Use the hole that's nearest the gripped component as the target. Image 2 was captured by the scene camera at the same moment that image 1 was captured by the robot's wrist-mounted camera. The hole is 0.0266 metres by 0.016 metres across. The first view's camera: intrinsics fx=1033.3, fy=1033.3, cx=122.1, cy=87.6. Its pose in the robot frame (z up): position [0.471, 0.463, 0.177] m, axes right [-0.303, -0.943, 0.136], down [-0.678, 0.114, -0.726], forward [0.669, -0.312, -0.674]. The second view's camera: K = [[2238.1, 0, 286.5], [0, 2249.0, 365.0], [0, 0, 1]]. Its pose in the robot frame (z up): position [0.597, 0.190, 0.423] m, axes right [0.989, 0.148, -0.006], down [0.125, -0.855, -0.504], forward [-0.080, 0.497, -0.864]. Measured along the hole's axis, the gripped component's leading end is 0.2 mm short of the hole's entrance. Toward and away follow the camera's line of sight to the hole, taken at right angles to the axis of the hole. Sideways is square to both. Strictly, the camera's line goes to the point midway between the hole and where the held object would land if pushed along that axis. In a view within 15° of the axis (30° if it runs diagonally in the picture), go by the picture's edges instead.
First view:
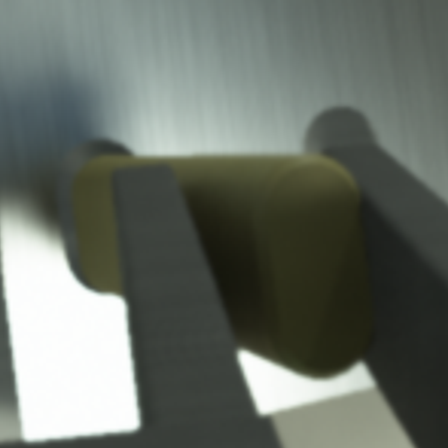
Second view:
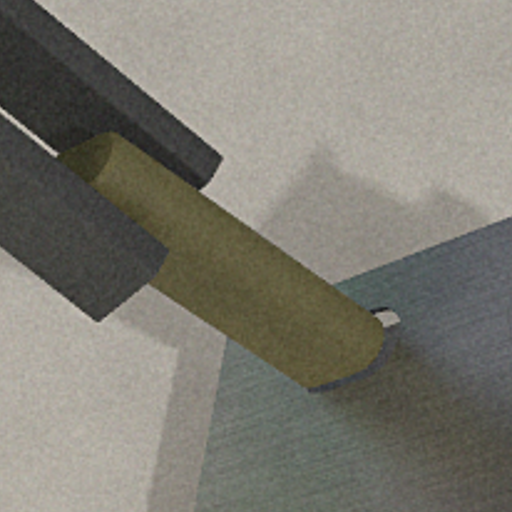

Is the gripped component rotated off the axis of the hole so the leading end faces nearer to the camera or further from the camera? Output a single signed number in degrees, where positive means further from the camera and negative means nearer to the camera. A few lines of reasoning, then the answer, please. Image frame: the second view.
Leading end at (343, 354)
50 mm back along its center line: (162, 230)
If it were straight, that would be at (162, 230)
The difference has a component of 0.1 px nearer to the camera
At about 2.77 px/mm, that's 0.1 / 2.77 = 0.0 mm
Its tail end leans asin(0.0 / 50) = 0° that way
Final answer: 0
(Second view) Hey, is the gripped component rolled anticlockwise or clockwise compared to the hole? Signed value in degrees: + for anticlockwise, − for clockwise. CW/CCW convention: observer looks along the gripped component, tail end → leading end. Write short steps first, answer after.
Across its leading end, its midline runs from (339, 378) to (346, 331)
Matched to the hole, that would run from (339, 378) to (346, 331)
So it's rolled about 0°
Final answer: 0
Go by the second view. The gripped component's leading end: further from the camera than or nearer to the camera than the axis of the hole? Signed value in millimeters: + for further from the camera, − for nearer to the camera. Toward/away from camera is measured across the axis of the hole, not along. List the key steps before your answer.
The second view: leading end at (343, 354), hole at (348, 350)
The first view: leading end at (110, 224), hole at (105, 217)
Let g be the gap along the axis, d the offset away from the second view's camera, and s the offset downward in the second view
s ≈ 1.3 mm
In the second view it looks 0.5 mm out along the axis: 0.81 g + 0.59 d = 0.5
In the first view it looks 1.0 mm across the axis (down is positive): 0.94 d + 0.34 s = 1.0
Solving: g = 0.2 mm, d = 0.6 mm
Final answer: 0.6
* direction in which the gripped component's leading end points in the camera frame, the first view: [-0.31, 0.06, 0.95]
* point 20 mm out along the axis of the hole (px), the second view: (279, 302)
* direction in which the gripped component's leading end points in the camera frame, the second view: [0.68, 0.45, 0.58]
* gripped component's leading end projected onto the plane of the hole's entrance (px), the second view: (343, 355)
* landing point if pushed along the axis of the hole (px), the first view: (110, 224)
